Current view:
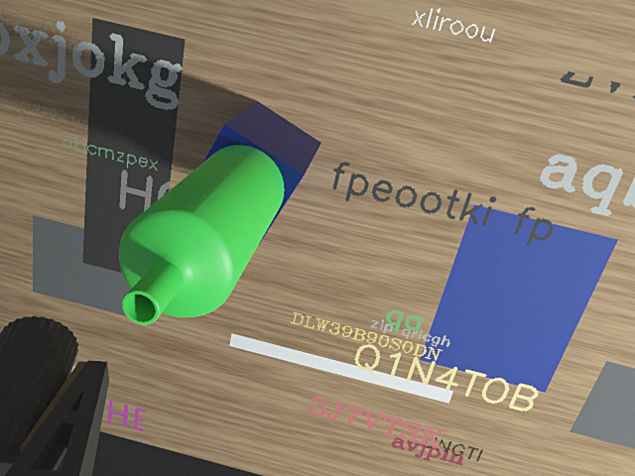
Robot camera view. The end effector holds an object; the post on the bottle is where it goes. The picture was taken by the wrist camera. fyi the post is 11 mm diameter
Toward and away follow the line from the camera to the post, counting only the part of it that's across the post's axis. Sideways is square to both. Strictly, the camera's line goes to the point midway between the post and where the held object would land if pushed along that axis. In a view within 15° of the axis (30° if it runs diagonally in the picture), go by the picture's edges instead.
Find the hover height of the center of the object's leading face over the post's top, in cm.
3.7 cm
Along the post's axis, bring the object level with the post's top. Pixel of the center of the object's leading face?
x=120, y=266
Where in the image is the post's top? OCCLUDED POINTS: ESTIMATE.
x=140, y=308
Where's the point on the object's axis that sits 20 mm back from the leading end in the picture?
x=5, y=422
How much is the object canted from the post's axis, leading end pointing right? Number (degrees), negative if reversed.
-17.4
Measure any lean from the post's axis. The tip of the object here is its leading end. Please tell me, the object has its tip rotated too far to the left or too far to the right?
Too far to the left.
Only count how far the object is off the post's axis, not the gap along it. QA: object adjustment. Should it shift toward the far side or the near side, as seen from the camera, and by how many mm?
Far side, 7 mm
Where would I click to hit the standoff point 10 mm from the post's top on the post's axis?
x=124, y=327
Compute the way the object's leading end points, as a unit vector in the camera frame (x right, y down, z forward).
[-0.11, -0.53, 0.84]
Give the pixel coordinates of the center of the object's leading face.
x=39, y=344
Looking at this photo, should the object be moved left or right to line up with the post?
It should be moved right.
